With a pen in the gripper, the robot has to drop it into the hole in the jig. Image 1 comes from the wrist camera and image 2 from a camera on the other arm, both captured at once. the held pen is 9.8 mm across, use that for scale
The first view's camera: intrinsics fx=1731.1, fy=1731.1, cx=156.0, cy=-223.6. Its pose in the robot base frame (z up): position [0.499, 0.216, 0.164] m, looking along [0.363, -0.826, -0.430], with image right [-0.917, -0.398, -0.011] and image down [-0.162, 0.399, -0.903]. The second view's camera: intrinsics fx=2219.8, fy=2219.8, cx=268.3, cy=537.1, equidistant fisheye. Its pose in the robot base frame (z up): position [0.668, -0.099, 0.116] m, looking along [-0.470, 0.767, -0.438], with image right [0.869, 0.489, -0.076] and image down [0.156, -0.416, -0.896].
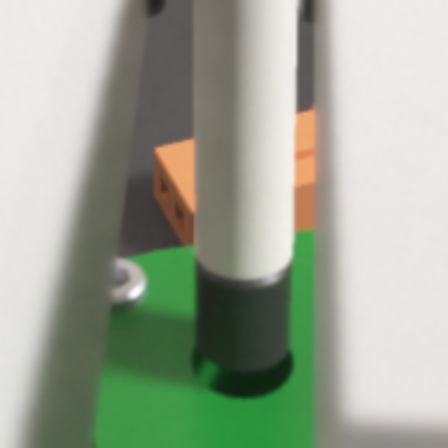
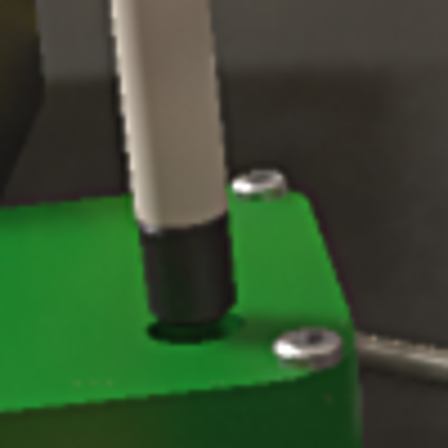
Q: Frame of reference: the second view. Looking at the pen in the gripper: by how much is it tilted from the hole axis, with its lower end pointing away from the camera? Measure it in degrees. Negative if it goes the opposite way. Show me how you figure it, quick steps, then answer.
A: If it were straight, the pen would be seen about 70° from end-on
It's seen about 65° from end-on
Its top leans 70 - 65 = 5° nearer to the camera, so its lower end points further from the camera
=> +5
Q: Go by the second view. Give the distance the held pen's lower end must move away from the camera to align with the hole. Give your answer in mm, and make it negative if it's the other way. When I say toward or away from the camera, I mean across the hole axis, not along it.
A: 0.0
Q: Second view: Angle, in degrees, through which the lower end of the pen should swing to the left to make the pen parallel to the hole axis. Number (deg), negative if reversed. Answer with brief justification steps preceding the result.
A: Lower end at (193, 311)
30 mm back along its center line: (164, 46)
If it were straight, that would be at (168, 40)
The difference has a component of 3.9 px to the left
At about 9.78 px/mm, that's 3.9 / 9.78 = 0.4 mm
Its top leans asin(0.4 / 30) = 1° that way, so its lower end points to the right
=> +1
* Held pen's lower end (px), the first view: (242, 347)
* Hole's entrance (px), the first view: (242, 360)
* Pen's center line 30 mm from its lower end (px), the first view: (244, 92)
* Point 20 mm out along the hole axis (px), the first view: (244, 205)
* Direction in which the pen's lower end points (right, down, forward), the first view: [0.01, 0.94, 0.35]
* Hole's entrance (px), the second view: (195, 326)
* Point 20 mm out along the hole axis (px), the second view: (178, 148)
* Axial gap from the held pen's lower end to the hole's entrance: 1.8 mm
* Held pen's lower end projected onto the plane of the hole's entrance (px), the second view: (195, 326)
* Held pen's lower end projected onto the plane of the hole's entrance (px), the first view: (242, 360)
